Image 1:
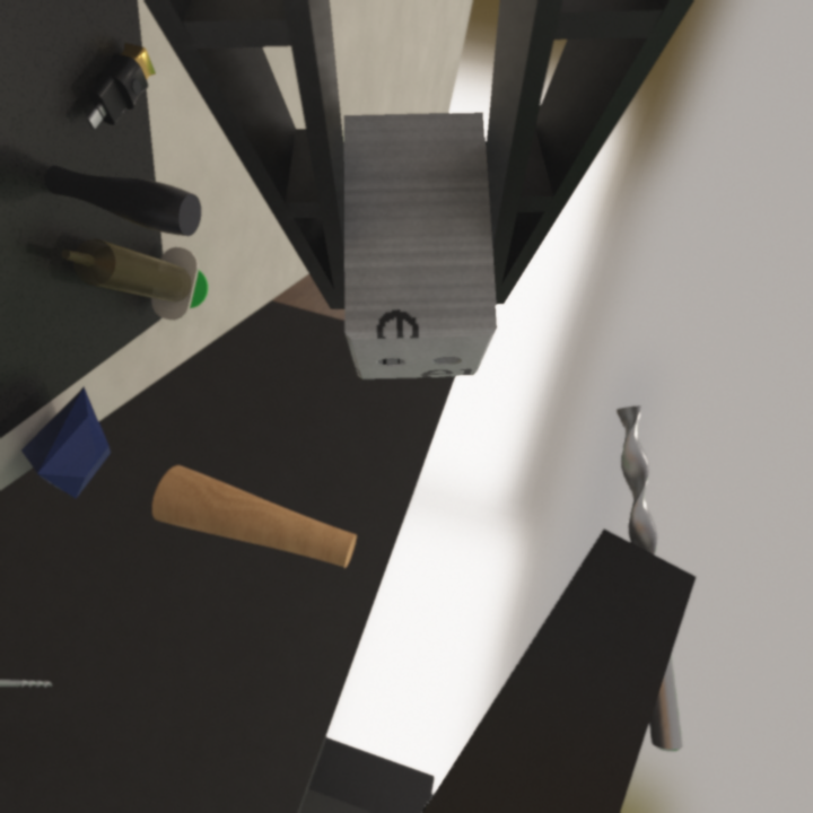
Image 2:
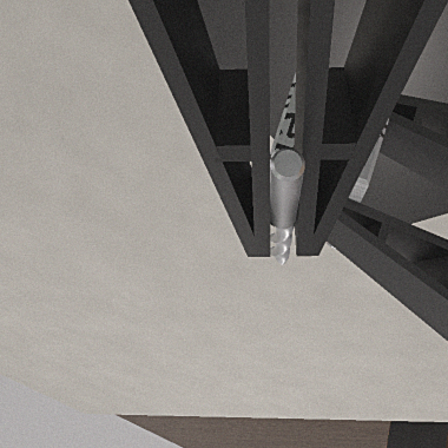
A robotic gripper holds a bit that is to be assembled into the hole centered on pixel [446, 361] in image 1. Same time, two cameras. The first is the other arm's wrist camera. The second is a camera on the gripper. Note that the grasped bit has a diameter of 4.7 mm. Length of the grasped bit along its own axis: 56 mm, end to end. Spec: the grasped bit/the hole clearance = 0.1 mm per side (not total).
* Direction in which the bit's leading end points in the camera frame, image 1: [-0.03, -0.98, 0.21]
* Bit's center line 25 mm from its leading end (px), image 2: (282, 225)
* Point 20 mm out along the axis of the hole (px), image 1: (451, 470)
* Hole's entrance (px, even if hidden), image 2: (322, 140)
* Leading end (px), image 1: (628, 407)
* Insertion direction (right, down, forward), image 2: [0.00, 0.06, 1.00]
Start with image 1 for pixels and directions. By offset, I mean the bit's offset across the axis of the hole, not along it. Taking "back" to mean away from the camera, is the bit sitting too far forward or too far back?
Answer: too far back
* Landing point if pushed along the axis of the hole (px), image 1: (622, 358)
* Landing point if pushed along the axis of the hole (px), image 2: (278, 264)
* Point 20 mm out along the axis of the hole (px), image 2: (331, 101)
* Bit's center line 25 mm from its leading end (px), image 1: (644, 548)
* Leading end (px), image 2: (279, 255)
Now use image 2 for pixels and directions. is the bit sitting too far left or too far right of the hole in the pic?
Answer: too far left
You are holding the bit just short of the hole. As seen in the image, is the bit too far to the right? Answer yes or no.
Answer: No
